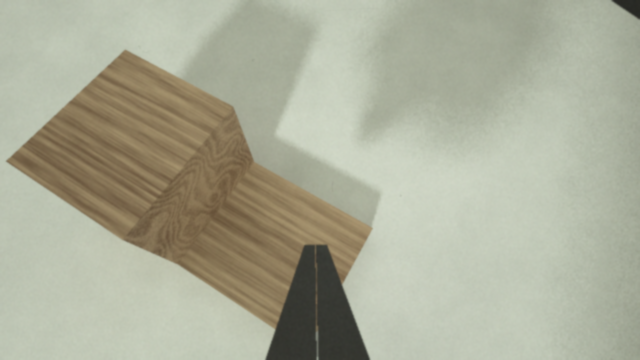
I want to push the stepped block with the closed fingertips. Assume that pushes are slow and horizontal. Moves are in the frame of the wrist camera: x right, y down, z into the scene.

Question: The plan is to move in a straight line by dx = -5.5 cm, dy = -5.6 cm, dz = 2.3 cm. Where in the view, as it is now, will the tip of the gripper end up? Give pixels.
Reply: [186, 107]

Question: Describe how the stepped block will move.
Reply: It slides, and turns counterclockwise by about 25° (seen from above).

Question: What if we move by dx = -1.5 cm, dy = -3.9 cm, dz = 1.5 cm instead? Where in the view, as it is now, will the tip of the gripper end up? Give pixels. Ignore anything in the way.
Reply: [277, 144]
